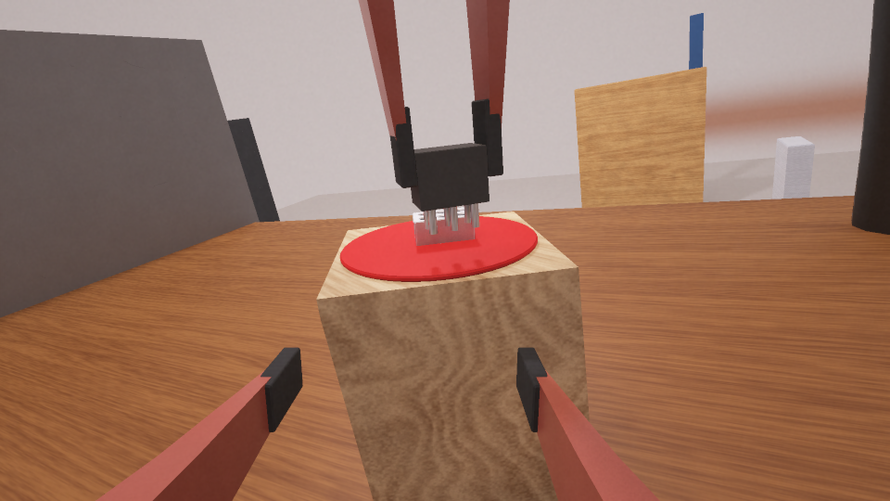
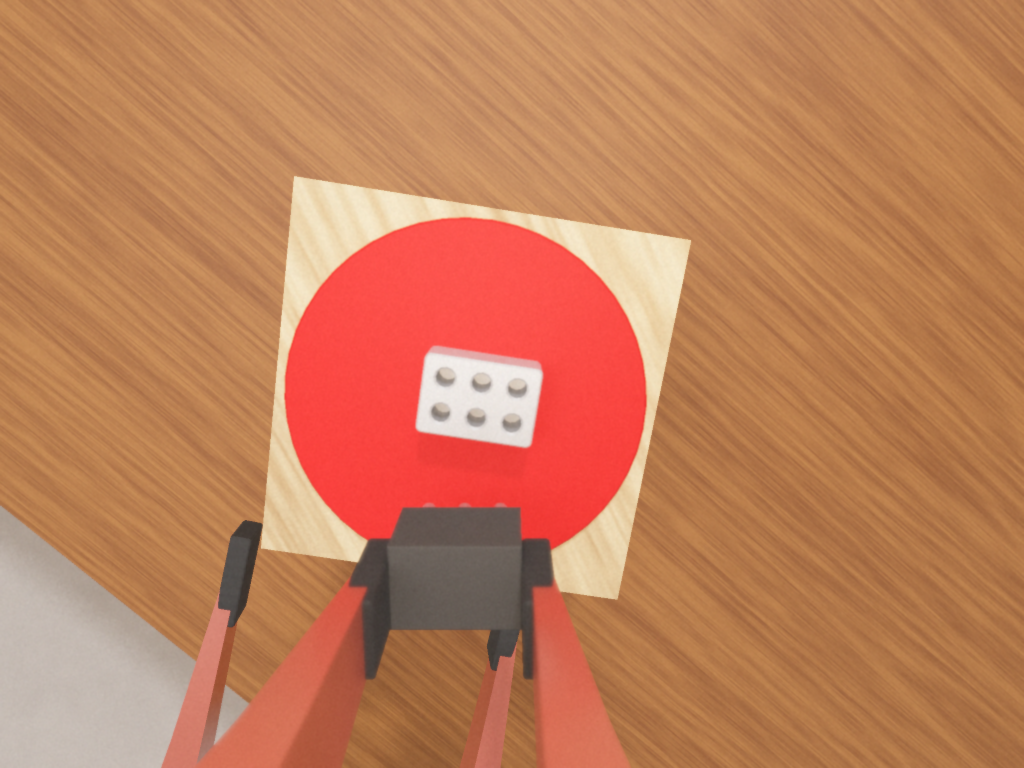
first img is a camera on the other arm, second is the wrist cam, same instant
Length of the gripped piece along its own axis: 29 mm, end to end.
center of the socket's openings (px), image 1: (442, 214)
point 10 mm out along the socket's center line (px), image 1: (439, 191)
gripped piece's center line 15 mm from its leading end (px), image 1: (448, 187)
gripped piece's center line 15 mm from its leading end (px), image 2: (460, 555)
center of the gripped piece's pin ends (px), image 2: (465, 526)
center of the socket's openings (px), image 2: (478, 401)
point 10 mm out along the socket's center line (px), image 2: (476, 412)
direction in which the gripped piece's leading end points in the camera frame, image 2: [0.00, -0.21, 0.98]

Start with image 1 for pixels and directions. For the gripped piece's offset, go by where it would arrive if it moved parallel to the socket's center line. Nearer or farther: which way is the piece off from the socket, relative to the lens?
Nearer

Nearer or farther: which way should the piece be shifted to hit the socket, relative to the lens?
Farther
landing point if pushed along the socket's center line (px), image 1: (452, 230)
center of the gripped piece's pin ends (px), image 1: (451, 227)
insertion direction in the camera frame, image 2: [0.00, -0.21, 0.98]

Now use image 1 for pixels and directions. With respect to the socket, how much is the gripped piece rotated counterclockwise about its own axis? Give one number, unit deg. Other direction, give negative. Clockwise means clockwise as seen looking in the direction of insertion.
9
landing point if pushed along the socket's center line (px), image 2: (465, 523)

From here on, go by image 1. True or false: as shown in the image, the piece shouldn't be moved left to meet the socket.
False

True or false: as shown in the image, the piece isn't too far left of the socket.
True

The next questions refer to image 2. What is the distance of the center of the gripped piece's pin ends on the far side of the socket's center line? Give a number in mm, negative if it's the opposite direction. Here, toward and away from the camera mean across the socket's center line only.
29

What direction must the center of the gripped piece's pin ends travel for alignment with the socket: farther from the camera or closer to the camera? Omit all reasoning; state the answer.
closer
